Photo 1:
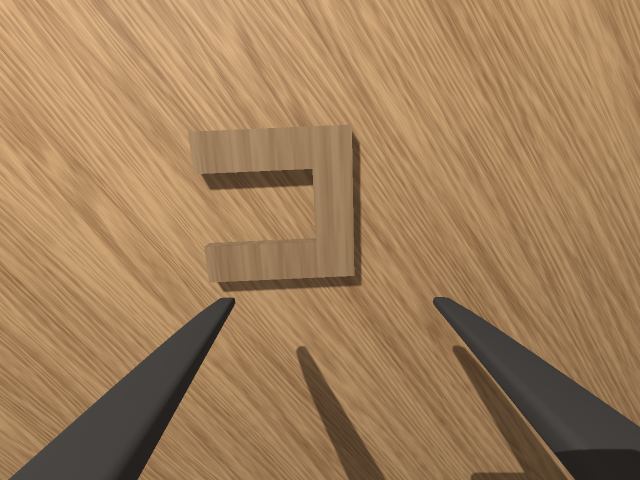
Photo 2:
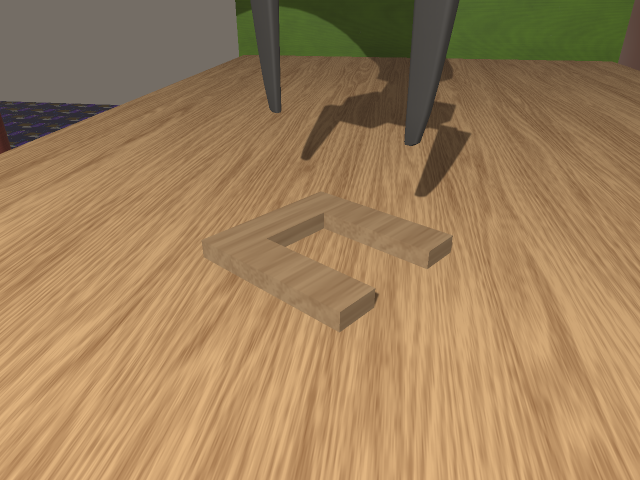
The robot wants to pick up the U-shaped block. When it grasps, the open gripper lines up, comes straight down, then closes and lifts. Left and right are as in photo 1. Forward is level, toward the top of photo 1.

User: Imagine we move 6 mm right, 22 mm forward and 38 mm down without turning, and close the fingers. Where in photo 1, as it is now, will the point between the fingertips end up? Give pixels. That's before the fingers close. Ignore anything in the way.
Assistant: [340, 242]

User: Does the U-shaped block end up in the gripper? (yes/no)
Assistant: no

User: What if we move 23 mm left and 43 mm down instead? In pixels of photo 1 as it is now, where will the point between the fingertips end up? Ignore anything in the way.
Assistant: [295, 272]

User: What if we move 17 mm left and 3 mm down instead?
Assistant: [301, 298]
